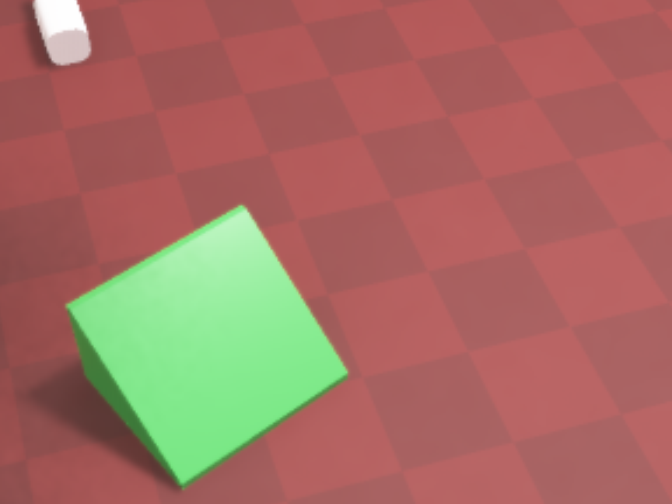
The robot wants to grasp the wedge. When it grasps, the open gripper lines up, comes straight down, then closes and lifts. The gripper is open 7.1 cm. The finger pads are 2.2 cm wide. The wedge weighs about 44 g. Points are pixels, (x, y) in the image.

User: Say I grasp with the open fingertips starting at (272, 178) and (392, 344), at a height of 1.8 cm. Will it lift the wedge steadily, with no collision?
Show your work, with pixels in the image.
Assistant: Way in: clear.
Between the pads: nothing. They close 0.3 cm to the side of it.
Answer: No
